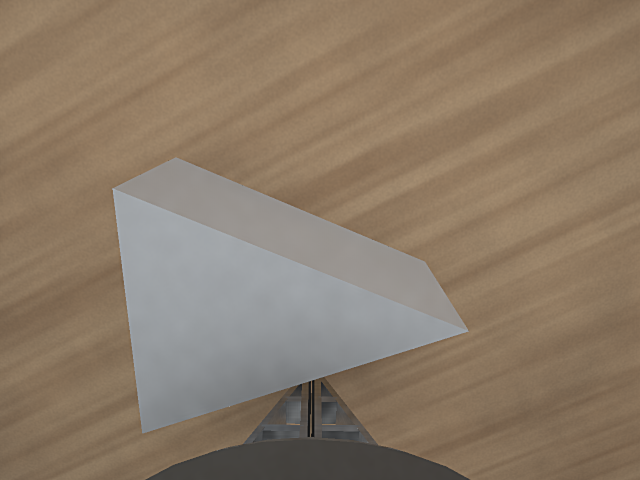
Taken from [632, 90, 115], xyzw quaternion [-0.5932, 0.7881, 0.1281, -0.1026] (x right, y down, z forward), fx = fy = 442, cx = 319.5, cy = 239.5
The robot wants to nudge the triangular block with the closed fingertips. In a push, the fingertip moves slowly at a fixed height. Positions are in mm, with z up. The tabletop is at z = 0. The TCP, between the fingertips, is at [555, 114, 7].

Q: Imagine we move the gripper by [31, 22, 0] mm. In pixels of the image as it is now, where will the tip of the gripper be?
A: [200, 311]

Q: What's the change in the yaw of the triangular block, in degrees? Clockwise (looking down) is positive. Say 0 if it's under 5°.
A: 25
